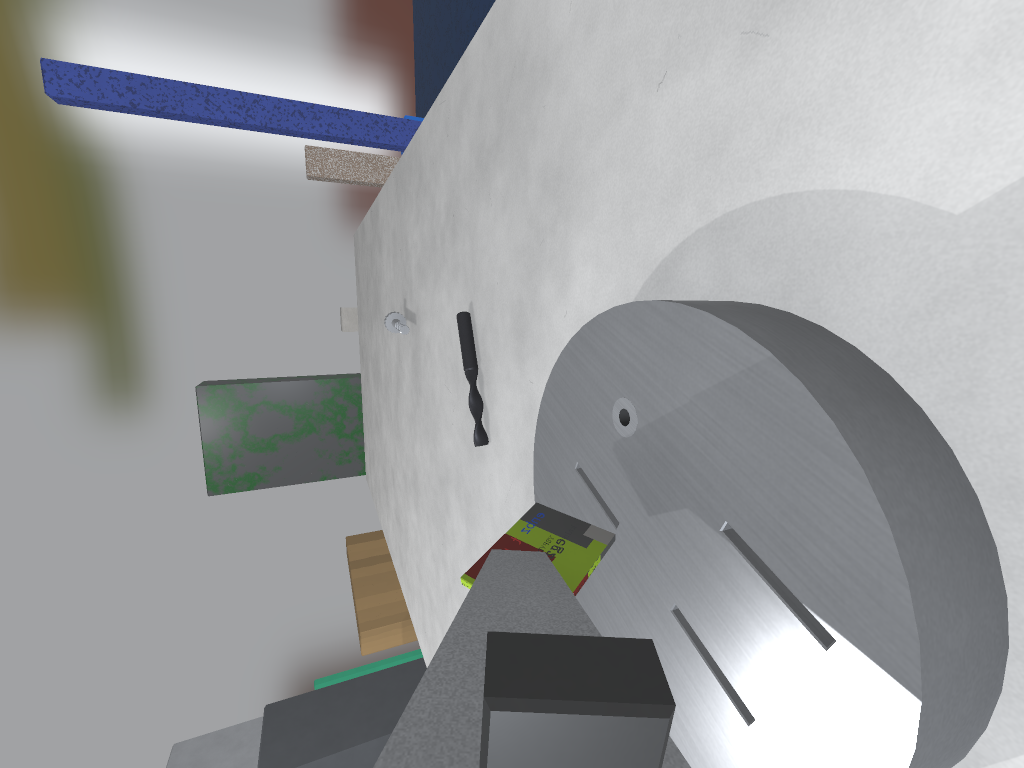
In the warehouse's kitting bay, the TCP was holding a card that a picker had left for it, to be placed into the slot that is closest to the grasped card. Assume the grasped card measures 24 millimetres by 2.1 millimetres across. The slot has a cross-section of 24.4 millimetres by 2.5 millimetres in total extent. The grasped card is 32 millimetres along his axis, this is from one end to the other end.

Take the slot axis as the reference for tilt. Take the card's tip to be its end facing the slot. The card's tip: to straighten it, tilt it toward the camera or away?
Toward, by 19°.
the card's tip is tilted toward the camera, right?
no
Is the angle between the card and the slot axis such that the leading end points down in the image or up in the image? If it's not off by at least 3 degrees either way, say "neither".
up
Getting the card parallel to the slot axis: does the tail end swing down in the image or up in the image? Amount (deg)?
up, 26 degrees
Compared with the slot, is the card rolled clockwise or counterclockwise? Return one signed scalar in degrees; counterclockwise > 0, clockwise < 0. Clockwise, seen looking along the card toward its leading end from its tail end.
+16
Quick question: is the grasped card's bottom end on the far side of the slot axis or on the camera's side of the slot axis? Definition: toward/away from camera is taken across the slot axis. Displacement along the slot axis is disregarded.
camera's side
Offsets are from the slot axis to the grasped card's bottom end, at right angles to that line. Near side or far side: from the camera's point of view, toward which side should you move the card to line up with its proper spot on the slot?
Far side
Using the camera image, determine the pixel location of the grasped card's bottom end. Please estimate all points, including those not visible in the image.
(574, 519)
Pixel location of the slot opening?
(595, 493)
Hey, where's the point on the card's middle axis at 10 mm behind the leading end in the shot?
(554, 542)
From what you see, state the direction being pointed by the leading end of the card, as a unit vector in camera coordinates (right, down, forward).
[0.60, -0.37, 0.71]
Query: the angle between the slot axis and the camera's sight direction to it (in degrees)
58 degrees
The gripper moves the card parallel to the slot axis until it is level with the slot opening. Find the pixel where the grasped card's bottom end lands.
(615, 511)
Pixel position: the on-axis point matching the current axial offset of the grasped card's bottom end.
(556, 501)
